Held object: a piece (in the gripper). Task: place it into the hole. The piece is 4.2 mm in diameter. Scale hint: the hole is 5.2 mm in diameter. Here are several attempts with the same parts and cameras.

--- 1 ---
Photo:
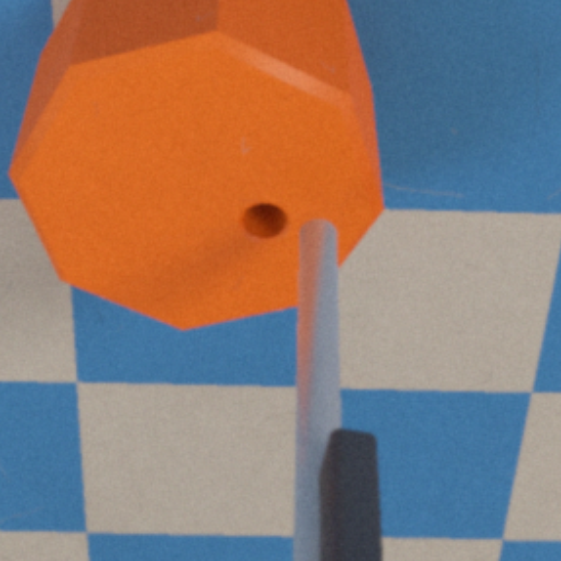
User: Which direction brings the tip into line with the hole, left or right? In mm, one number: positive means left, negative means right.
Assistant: 6.0
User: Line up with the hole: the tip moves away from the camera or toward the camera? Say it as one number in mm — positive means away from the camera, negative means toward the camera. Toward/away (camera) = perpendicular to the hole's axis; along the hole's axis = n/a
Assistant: 3.6
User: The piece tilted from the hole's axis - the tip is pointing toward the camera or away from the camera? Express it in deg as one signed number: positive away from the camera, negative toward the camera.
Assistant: 4
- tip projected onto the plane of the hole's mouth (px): (316, 197)
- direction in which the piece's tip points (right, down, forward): [0.01, -0.51, 0.86]

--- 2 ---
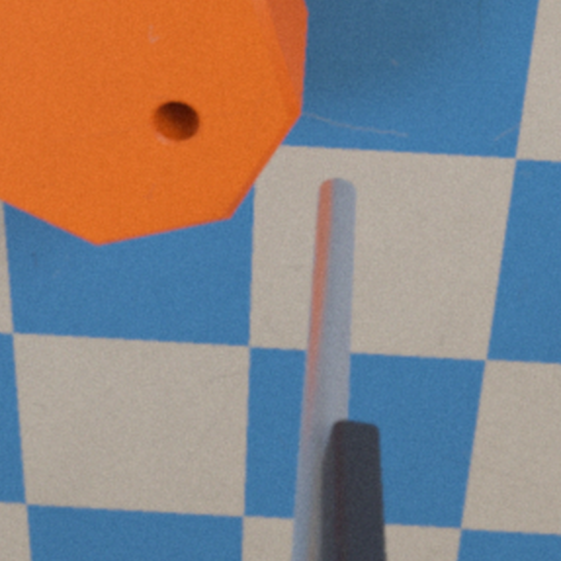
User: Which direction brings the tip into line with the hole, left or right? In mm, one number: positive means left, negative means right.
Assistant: 18.4
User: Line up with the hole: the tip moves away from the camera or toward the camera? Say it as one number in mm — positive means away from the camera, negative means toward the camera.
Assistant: -1.9
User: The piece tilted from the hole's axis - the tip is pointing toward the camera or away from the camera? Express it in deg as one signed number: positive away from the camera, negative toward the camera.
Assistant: -7
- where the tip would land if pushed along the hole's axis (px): (337, 156)
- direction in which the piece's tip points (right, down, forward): [0.06, -0.61, 0.79]

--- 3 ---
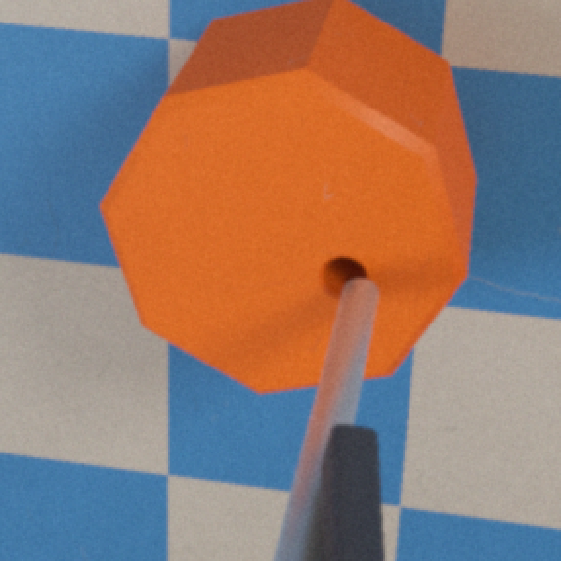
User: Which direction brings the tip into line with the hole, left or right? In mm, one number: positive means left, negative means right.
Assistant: 2.2
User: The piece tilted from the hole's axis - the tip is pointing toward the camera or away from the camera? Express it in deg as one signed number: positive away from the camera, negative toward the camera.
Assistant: 5
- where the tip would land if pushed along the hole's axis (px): (363, 283)
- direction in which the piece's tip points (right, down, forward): [0.14, -0.33, 0.93]

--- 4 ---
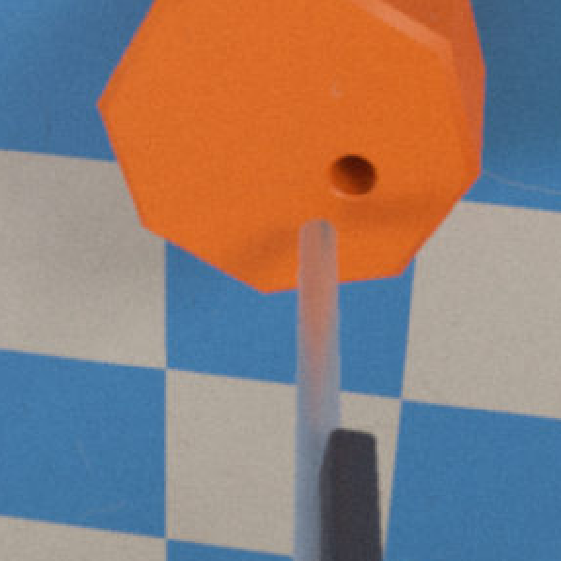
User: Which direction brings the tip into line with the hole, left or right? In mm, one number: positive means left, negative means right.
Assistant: -2.5
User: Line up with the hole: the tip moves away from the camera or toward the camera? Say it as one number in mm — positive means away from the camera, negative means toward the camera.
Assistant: -5.7
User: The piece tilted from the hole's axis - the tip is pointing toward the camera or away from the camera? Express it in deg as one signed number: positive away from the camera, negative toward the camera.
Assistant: 0
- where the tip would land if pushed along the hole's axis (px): (322, 215)
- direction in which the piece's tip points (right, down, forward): [0.01, -0.51, 0.86]

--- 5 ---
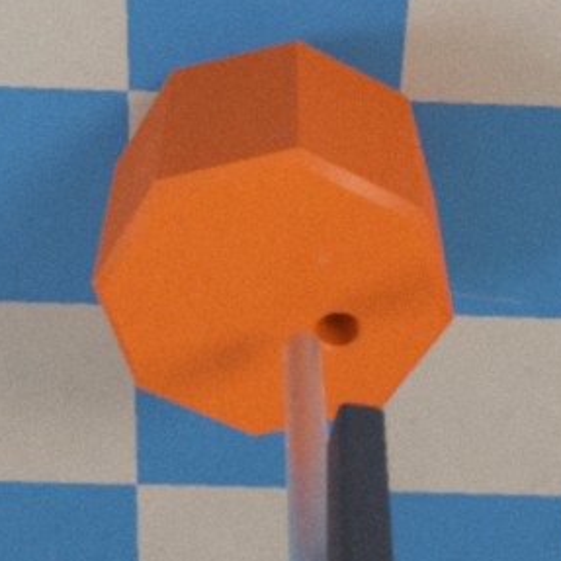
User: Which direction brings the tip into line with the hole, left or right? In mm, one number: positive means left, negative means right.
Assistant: -4.3
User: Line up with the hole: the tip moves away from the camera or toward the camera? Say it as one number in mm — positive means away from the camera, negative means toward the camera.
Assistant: 2.4
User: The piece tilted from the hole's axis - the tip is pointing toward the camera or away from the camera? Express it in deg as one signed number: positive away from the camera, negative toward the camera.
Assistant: 18
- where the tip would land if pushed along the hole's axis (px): (301, 316)
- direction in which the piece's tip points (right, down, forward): [-0.02, -0.22, 0.97]

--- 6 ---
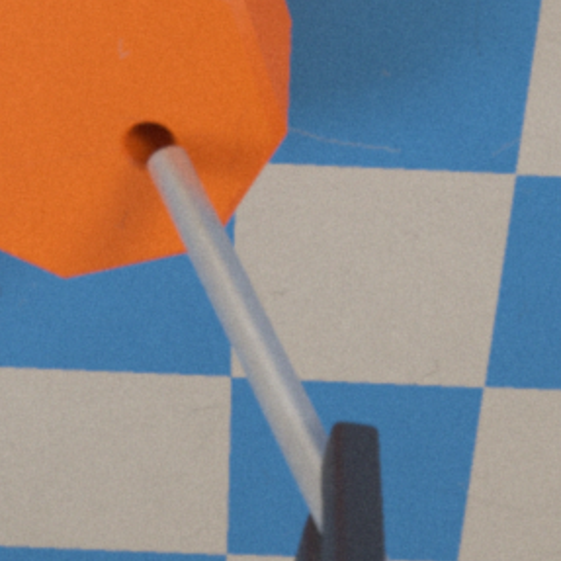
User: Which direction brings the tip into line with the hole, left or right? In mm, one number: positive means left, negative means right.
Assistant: 2.0
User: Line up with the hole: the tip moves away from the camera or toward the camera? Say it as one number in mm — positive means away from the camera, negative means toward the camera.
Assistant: -0.5
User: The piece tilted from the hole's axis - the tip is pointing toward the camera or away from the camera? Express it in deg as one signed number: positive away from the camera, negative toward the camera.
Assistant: -17
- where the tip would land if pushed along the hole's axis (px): (167, 153)
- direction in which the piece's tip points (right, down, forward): [-0.42, -0.73, 0.54]
